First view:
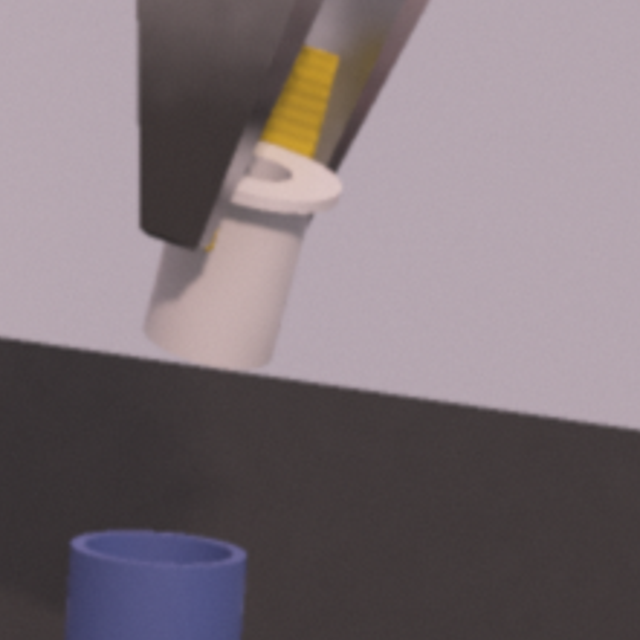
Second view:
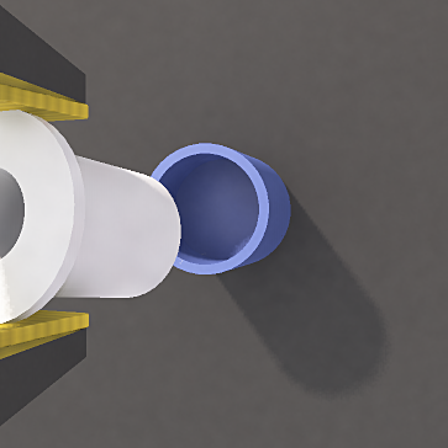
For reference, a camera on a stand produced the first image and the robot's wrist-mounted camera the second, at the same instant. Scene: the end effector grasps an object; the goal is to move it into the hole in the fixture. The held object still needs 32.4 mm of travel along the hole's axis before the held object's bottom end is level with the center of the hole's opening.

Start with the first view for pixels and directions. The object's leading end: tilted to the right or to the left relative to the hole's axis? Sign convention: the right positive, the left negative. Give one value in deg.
-10
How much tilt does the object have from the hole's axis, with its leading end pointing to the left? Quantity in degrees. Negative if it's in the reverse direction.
10
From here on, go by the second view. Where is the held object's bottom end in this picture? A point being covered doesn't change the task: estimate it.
(127, 234)
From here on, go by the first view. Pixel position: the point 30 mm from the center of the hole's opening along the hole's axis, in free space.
(172, 357)
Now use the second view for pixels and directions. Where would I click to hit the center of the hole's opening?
(204, 209)
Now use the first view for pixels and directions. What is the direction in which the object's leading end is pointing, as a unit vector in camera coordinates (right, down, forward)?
[-0.21, 0.90, 0.38]
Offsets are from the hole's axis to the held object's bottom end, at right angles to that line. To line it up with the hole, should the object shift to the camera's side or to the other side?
the camera's side
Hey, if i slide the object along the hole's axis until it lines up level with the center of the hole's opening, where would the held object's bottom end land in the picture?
(192, 548)
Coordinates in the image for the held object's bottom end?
(207, 342)
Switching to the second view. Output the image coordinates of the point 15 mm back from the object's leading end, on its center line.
(64, 225)
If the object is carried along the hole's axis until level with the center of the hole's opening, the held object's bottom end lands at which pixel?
(187, 230)
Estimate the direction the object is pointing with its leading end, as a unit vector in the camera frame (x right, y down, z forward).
[0.43, 0.09, 0.90]
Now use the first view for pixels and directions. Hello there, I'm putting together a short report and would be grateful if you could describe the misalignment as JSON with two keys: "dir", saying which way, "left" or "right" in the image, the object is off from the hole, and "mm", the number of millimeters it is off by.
{"dir": "right", "mm": 5}
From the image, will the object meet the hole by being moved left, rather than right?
Yes
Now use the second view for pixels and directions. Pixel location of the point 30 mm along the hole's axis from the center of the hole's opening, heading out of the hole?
(153, 207)
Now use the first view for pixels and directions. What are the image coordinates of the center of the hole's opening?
(158, 548)
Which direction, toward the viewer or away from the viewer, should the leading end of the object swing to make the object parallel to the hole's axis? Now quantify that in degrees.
12 deg toward
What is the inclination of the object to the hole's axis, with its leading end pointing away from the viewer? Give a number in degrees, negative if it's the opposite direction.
12
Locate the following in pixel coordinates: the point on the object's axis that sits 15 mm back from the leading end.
(230, 252)
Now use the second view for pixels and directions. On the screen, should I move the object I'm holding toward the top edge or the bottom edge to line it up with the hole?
top
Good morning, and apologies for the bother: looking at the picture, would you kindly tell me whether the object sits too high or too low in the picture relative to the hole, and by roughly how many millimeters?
Too low, by 5 mm
